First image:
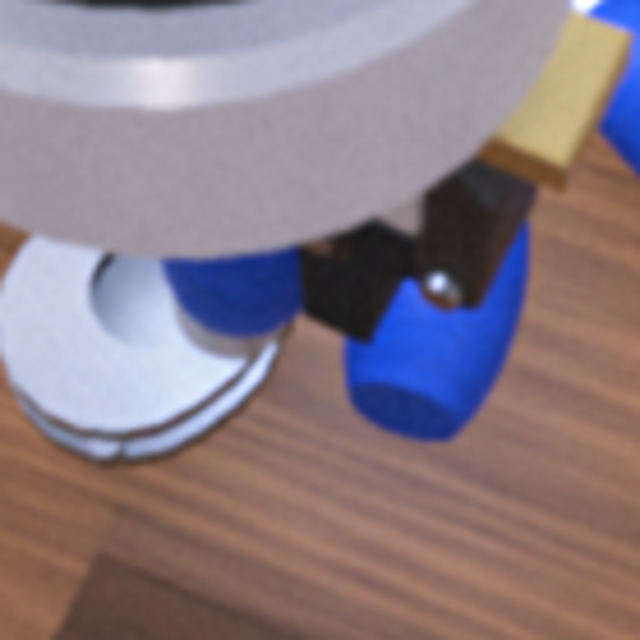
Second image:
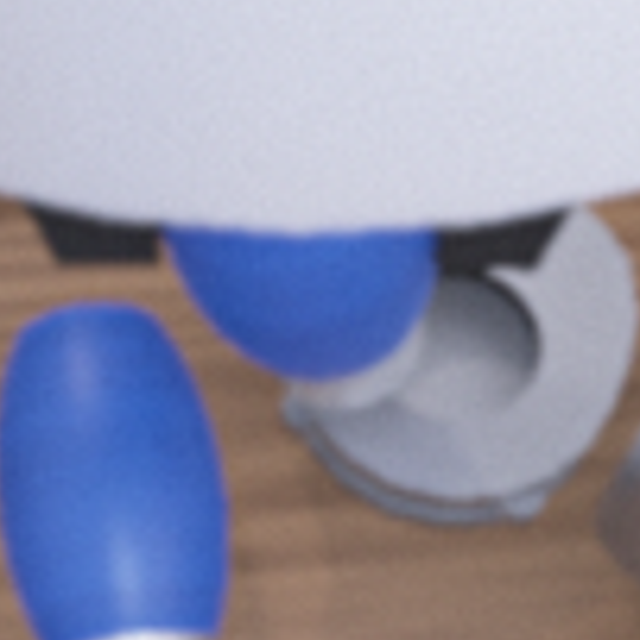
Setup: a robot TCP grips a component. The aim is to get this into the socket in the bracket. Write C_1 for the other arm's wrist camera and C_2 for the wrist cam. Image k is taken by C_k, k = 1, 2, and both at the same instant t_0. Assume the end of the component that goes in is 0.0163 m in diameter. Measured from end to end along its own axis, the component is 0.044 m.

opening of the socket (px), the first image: (155, 287)
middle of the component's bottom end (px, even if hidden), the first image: (231, 305)
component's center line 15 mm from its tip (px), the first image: (241, 259)
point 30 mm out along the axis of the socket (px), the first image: (132, 175)
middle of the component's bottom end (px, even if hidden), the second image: (343, 338)
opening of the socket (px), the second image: (454, 340)
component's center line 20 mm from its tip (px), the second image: (313, 253)
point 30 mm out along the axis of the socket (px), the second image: (490, 204)
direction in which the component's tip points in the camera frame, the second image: [0.18, 0.34, 0.92]
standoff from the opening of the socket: 3.1 mm
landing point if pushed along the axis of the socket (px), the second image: (342, 350)
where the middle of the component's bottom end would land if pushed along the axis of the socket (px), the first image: (233, 315)
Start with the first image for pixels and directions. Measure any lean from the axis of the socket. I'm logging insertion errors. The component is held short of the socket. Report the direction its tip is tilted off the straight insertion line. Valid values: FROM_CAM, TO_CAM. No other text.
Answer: FROM_CAM
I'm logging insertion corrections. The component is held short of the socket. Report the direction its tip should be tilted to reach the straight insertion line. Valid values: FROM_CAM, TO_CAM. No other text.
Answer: TO_CAM
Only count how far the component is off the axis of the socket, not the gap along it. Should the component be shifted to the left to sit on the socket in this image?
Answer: Yes
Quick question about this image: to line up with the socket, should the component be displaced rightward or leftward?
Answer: It should be displaced leftward.
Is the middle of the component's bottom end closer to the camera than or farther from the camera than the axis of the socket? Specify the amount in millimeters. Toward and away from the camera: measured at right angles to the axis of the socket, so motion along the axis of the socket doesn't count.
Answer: closer, 6.5 mm
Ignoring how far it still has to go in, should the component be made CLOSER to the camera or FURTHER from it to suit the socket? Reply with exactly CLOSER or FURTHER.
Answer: FURTHER
